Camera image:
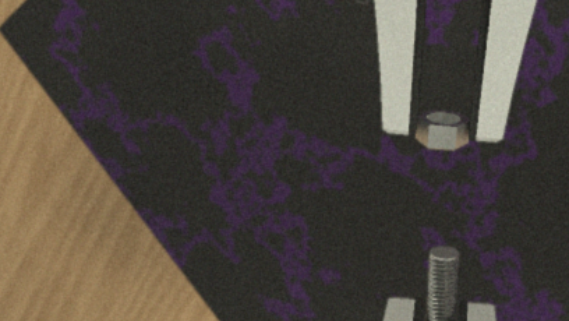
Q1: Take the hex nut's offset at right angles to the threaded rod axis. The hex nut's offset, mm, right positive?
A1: -2 mm

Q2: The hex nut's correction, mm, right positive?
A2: 2 mm

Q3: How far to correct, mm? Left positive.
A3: -2 mm

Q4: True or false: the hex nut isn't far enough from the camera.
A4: False

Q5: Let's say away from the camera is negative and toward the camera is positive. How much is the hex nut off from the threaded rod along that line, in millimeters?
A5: -20 mm

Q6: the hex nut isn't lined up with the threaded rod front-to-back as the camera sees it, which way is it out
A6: back, away from the camera
